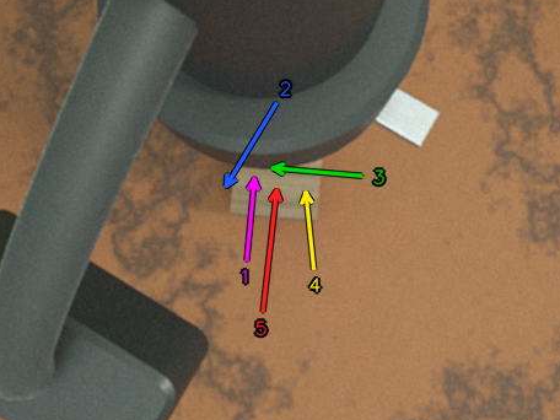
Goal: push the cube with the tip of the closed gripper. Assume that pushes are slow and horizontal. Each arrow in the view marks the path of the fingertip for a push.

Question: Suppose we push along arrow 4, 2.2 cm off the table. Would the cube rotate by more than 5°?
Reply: Yes
